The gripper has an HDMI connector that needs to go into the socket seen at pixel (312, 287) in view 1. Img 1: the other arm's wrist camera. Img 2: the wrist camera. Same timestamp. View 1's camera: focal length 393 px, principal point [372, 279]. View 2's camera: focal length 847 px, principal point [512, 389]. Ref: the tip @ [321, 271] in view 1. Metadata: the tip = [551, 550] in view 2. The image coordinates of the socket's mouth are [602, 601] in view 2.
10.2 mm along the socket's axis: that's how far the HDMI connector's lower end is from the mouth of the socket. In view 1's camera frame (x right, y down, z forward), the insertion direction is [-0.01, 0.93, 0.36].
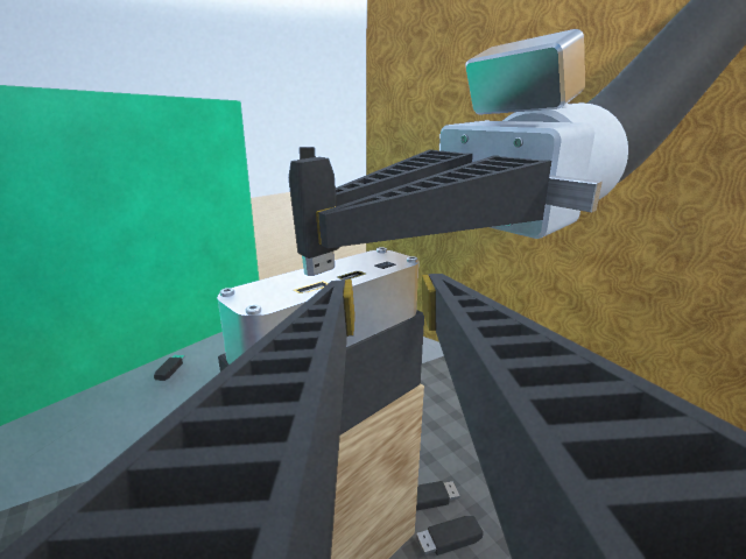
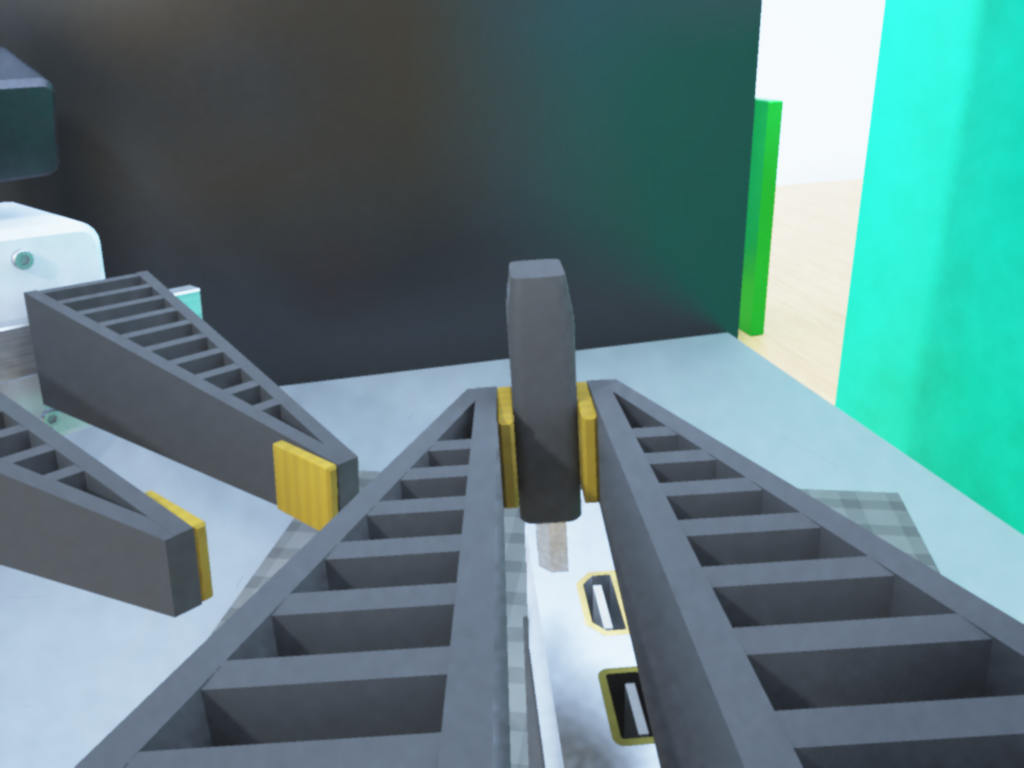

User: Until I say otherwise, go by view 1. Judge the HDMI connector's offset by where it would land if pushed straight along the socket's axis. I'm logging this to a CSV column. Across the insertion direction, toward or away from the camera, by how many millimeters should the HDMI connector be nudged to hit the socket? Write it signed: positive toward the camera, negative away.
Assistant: -7.2

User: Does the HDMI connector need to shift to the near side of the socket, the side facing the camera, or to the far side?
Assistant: far

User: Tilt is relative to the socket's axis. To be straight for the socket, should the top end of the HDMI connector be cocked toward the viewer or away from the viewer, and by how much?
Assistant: Away from the viewer, 3.5°

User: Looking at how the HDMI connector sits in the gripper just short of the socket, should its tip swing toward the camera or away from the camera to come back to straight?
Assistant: Its tip should swing 3.5° toward the camera.

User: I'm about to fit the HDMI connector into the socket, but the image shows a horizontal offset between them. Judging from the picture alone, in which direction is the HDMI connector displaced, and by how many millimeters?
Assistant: Right, 4.0 mm.

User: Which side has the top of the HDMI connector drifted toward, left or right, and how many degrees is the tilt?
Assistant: Left, 3.1°
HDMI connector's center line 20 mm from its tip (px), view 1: [316, 225]
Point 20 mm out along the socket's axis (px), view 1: [310, 244]
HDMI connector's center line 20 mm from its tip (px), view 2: [545, 434]
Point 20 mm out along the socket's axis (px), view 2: [603, 496]
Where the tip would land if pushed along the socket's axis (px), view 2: [552, 602]
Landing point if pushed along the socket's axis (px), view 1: [322, 293]
